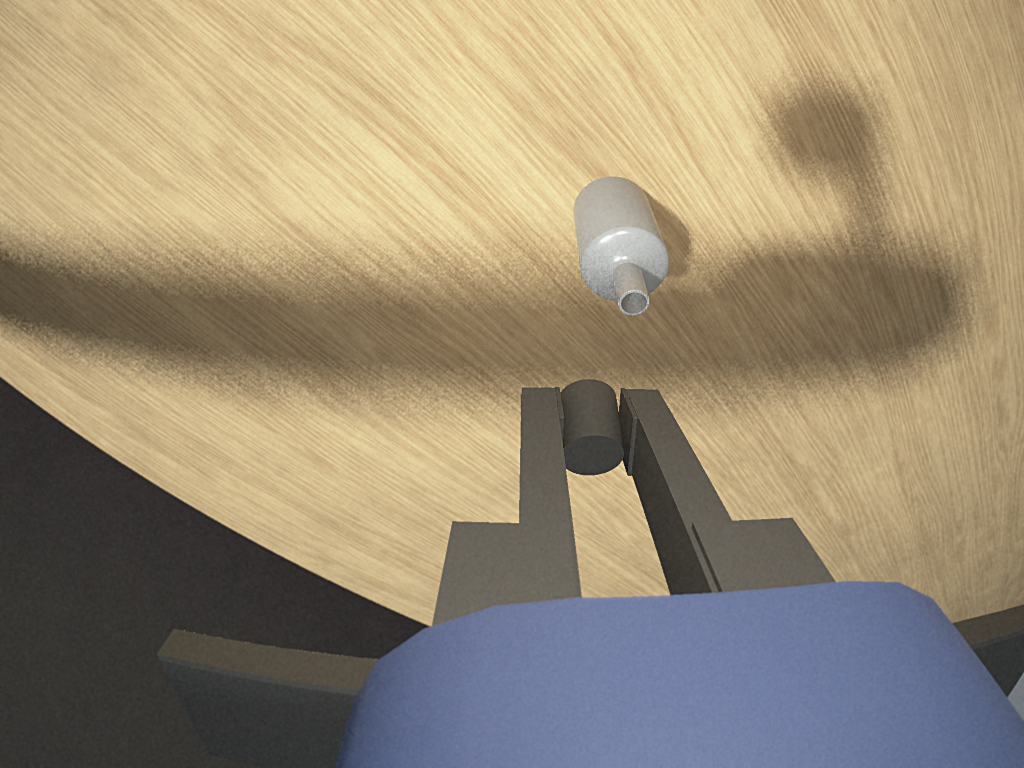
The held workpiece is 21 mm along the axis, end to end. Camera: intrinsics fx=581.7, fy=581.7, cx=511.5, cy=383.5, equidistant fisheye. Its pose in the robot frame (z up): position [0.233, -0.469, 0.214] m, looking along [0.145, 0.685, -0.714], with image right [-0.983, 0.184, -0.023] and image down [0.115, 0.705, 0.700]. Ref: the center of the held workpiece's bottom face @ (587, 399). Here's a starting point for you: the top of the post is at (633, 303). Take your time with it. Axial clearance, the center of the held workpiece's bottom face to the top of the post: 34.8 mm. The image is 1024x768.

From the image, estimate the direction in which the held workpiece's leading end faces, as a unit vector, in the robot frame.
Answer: [0.00, 0.00, -1.00]
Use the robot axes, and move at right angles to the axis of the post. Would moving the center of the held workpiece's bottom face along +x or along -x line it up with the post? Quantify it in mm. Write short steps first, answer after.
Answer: Move right ≈ 18.7 mm, along [-1.00, -0.05, 0.00]
Move farther from the camera ≈ -4.9 mm, along [-0.05, 1.00, 0.00]
x: 18.7 × -1.0 + -4.9 × -0.05 = -18.5 mm
=> 18.5 mm -x
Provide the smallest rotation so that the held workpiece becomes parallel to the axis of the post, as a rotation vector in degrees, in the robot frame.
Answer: [0, 0, 0]
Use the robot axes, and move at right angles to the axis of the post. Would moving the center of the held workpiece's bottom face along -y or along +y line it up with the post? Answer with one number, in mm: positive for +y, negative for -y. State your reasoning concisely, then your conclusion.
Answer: Move right ≈ 18.7 mm, along [-1.00, -0.05, 0.00]
Move farther from the camera ≈ -4.9 mm, along [-0.05, 1.00, 0.00]
y: 18.7 × -0.05 + -4.9 × 1.0 = -5.8 mm
=> -5.8
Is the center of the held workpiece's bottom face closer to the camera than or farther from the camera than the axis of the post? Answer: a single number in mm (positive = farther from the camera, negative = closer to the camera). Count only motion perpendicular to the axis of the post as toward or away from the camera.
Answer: +4.9
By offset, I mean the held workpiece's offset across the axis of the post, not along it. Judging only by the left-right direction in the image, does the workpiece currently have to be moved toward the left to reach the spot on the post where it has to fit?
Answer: No
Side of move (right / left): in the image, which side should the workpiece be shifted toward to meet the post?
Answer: Right
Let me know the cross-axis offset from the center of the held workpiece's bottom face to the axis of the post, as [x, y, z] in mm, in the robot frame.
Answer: [-18.4, -5.8, 0.0]
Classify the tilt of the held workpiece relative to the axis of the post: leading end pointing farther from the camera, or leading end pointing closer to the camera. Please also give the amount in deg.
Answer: 0°
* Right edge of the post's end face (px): (649, 300)
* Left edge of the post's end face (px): (618, 305)
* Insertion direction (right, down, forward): [0.02, -0.70, 0.71]
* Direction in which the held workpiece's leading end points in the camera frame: [0.02, -0.70, 0.71]
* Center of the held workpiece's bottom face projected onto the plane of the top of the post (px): (579, 323)
